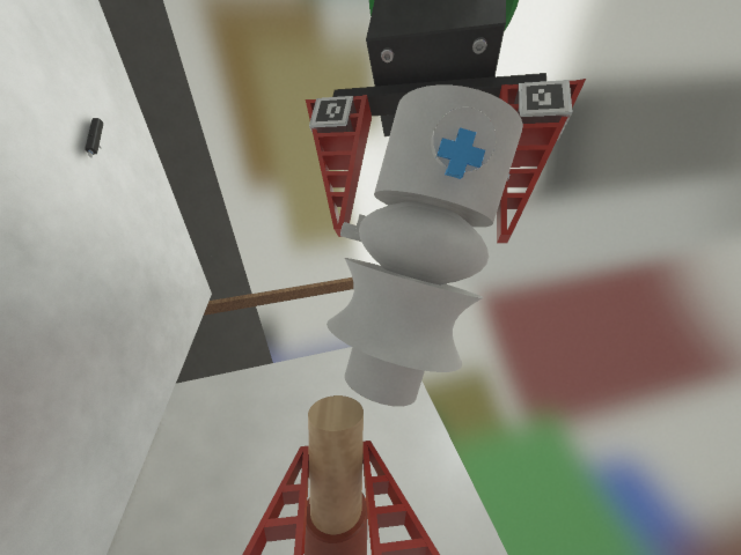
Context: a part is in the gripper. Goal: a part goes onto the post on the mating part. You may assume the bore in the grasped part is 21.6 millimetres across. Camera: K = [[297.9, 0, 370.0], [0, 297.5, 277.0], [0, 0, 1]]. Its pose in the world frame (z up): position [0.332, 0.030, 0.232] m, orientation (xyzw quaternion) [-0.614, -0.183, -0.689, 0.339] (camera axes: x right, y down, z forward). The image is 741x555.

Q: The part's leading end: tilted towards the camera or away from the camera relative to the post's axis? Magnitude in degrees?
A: 6° towards

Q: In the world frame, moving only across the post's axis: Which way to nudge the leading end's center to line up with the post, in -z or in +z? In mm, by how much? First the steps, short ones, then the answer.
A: Move right ≈ -16.3 mm, along [0.02, -0.23, 0.97]
Move away from the camera ≈ -7.2 mm, along [0.57, 0.80, 0.18]
z: -16.3 × 0.97 + -7.2 × 0.18 = -17.1 mm
Answer: 17.1 mm -z

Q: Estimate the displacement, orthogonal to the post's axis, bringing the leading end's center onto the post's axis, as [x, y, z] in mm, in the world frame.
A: [-4.3, -2.0, -17.1]

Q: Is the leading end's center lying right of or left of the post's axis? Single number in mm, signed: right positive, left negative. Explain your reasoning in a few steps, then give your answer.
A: Leading end at [380, 385], post at [336, 411]
Gap along the axis ≈ 6.2 mm
Pushed straight on, it lands at [379, 399]
Its miss has a component of 43.4 px right
Scale that way ≈ 2.67 px/mm
Offset = 43.4 / 2.67 = 16.3 mm
Answer: +16.3

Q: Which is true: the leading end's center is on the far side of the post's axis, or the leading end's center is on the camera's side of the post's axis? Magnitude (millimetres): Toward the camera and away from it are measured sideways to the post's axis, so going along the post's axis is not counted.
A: 7.2 mm to the far side

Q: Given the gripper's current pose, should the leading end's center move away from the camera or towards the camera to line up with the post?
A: Towards

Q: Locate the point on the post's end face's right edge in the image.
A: [363, 411]

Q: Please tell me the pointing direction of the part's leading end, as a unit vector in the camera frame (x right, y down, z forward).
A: [-0.27, 0.96, 0.09]

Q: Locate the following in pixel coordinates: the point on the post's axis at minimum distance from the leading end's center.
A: [336, 396]

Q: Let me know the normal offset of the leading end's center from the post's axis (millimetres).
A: 17.8

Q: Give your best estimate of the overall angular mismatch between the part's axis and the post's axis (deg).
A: 16
